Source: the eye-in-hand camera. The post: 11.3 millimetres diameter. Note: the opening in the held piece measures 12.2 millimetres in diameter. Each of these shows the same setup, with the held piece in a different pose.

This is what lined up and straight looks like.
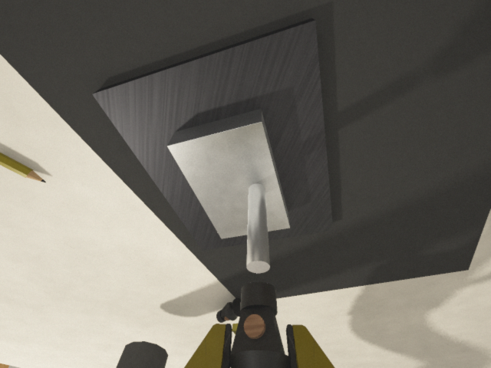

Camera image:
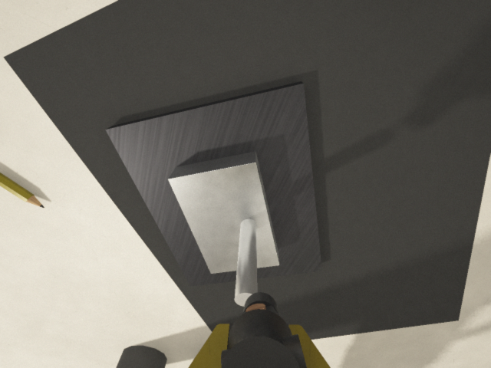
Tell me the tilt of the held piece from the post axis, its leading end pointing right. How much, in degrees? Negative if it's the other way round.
2
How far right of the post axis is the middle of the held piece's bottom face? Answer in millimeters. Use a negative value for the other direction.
7.2
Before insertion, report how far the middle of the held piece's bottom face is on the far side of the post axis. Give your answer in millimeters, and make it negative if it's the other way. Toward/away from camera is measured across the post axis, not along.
-3.3
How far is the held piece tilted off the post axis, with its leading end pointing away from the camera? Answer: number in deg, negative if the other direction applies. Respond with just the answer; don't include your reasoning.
35
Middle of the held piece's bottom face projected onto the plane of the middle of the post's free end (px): (260,296)

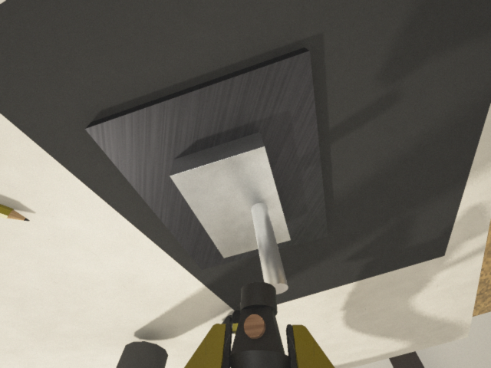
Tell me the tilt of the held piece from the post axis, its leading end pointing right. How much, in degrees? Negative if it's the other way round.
8
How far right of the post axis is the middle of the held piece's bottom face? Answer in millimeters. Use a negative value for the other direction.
-8.6
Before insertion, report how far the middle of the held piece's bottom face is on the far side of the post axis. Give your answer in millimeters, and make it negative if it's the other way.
-12.9
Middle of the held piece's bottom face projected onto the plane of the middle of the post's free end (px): (256,279)

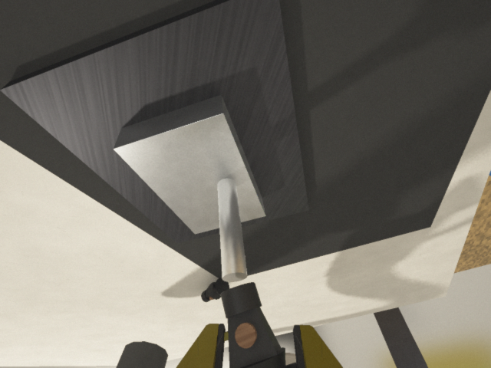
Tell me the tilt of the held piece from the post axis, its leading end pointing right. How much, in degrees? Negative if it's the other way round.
-11
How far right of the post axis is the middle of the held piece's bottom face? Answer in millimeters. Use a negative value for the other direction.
0.8
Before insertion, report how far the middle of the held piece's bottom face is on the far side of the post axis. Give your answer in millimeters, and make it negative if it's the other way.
-1.2
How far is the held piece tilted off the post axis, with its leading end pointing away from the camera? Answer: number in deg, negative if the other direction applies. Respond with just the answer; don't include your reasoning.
-11
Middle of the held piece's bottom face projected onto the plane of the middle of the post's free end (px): (236,276)

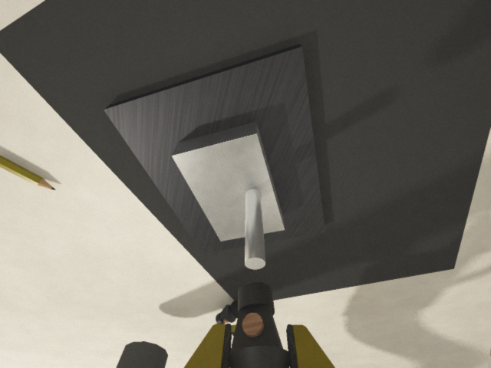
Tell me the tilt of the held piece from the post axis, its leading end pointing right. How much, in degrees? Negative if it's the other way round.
-2
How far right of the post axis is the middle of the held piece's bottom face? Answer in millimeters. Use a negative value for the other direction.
-0.4
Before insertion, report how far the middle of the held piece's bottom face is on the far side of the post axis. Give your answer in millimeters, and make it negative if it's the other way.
-9.1
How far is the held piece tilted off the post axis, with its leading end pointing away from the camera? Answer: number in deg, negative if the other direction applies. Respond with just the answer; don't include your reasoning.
3
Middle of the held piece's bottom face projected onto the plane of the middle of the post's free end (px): (254,253)

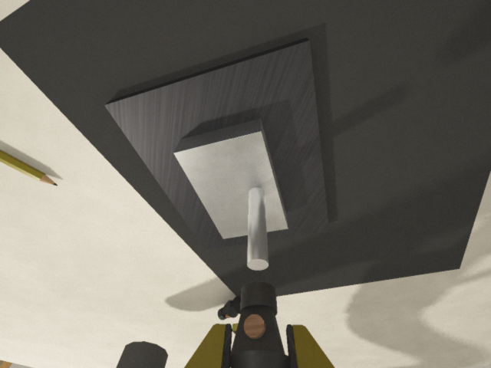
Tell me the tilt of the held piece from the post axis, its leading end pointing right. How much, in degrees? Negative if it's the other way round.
0
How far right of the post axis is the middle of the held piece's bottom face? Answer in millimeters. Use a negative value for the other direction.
0.2
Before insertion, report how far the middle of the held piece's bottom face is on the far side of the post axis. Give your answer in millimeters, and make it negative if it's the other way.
-9.2
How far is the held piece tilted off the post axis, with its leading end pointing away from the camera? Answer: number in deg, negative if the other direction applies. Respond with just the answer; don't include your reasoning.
0
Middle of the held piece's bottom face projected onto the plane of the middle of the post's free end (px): (258,255)

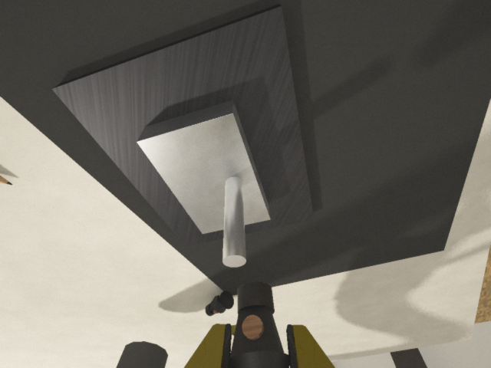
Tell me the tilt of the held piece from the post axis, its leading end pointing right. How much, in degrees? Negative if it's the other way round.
0
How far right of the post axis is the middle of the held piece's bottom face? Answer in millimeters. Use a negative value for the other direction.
8.9
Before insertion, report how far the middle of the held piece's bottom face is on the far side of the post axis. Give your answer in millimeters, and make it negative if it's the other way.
2.4
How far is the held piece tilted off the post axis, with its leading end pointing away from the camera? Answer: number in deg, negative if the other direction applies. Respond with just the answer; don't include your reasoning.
1
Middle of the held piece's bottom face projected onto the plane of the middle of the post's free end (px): (252,263)

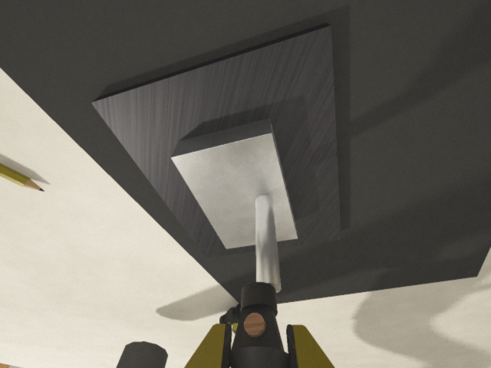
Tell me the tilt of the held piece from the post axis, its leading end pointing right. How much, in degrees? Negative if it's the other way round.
0
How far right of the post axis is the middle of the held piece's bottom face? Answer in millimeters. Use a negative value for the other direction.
-4.5
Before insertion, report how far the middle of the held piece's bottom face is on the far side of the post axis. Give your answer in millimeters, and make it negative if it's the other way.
-1.1
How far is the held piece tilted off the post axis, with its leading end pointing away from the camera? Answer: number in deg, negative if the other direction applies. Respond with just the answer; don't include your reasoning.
5
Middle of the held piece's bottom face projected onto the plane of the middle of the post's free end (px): (258,287)
